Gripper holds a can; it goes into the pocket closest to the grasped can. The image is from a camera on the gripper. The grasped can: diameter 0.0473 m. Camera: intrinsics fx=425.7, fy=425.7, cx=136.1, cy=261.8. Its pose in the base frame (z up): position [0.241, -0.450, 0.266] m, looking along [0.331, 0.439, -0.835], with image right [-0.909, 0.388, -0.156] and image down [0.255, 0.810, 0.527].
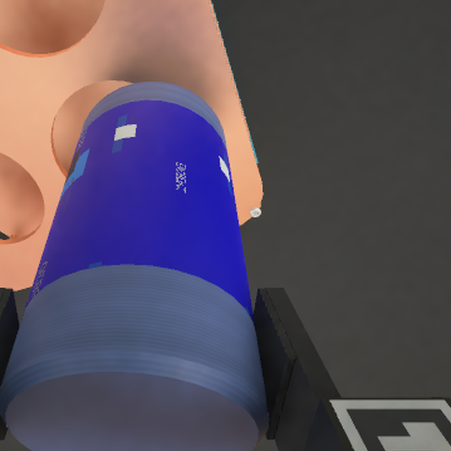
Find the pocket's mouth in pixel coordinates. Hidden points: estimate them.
(117, 148)

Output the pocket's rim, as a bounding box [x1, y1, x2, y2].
[51, 80, 184, 203]

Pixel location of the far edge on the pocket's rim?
(110, 202)

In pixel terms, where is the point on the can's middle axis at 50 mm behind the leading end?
(143, 259)

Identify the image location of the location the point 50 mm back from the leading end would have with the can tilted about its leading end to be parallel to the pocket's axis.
(142, 252)

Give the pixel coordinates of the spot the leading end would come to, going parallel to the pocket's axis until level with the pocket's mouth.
(154, 131)

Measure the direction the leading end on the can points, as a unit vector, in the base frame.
[-0.01, -0.24, -0.97]

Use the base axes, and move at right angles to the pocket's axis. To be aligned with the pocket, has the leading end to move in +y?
Yes

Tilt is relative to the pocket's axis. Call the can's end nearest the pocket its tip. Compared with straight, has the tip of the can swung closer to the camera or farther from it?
closer

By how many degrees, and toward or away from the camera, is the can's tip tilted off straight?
2 degrees, toward the camera.

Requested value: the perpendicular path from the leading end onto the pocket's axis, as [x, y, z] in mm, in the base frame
[14.9, 1.1, -0.2]

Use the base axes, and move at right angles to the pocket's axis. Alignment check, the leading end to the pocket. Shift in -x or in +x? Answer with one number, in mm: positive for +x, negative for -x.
15

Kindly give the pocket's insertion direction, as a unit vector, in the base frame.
[0.00, -0.20, -0.98]

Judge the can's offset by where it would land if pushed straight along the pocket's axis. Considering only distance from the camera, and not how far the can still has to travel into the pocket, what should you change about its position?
Move it farther from the camera

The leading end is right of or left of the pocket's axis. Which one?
Right

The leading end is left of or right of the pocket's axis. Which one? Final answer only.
Right
